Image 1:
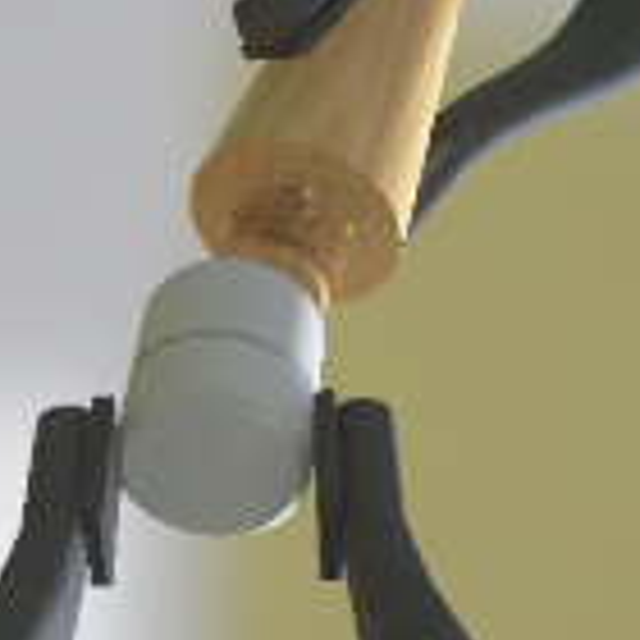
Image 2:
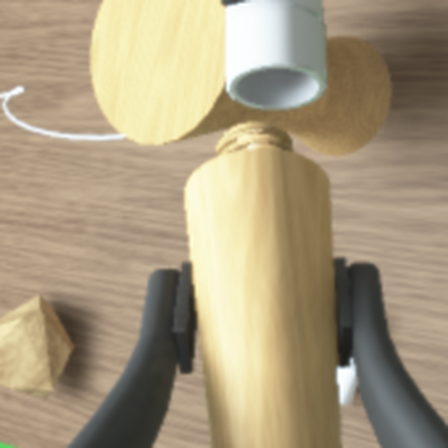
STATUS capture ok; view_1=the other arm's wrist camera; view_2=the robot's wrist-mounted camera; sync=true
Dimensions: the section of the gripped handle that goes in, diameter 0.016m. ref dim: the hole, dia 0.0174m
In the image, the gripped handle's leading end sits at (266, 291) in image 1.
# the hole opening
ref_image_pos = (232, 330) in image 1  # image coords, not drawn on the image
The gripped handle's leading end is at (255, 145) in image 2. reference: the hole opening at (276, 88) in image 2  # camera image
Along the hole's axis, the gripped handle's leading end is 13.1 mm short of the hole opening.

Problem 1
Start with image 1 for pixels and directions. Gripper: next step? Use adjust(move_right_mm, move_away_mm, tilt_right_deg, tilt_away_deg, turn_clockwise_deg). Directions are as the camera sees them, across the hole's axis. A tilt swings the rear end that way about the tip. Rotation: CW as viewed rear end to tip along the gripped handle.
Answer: adjust(-3.3, -3.5, -11, 11, 0)
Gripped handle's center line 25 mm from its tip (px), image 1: (320, 160)
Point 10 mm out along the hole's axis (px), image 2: (278, 132)
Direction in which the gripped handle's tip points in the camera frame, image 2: [-0.10, -0.84, 0.54]
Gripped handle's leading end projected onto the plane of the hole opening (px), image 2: (254, 87)
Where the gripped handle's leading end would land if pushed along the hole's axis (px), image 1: (257, 358)
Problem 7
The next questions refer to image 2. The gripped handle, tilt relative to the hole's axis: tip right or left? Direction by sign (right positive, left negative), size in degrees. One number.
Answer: -3
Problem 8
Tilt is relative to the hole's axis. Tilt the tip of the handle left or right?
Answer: Right
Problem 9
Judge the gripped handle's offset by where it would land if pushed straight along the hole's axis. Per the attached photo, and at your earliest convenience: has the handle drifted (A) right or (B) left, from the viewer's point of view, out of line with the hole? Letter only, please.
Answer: B
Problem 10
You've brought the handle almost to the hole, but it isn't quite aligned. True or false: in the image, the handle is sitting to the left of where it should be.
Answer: True
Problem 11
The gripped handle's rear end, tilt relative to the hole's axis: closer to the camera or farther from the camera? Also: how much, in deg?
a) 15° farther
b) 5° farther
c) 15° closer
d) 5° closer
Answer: c
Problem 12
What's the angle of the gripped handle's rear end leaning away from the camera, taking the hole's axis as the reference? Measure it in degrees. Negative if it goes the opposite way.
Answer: -15
